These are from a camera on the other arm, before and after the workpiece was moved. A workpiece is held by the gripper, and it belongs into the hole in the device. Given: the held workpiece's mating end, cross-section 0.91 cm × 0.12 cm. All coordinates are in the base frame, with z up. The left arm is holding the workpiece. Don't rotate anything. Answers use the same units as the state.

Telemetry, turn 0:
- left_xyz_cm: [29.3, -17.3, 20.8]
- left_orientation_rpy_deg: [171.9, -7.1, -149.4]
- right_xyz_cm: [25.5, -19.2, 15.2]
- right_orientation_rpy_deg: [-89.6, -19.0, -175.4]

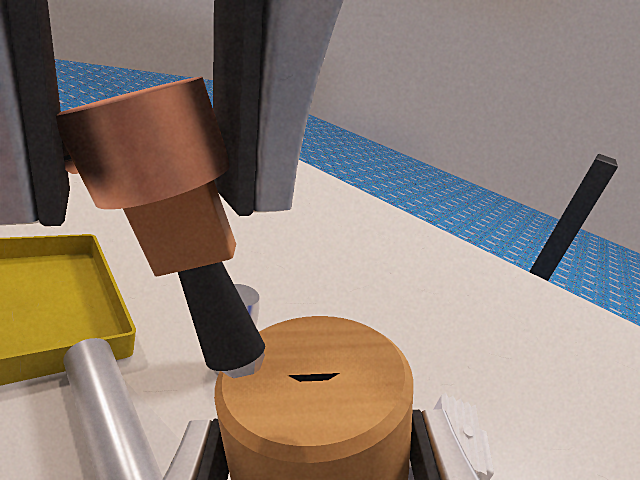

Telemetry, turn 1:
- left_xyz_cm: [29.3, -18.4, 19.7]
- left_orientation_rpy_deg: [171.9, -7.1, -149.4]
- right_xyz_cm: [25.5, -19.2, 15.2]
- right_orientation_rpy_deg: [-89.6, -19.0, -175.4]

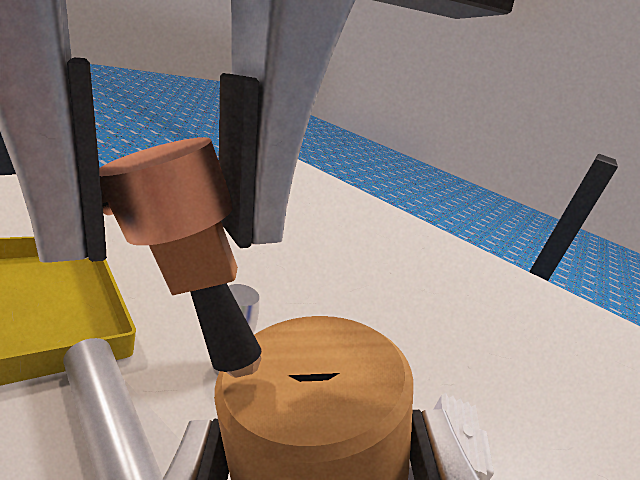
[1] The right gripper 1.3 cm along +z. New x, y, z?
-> [25.5, -19.2, 16.5]

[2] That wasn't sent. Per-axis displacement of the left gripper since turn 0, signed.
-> [0.0, -1.1, -1.1]

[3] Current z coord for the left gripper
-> 19.7
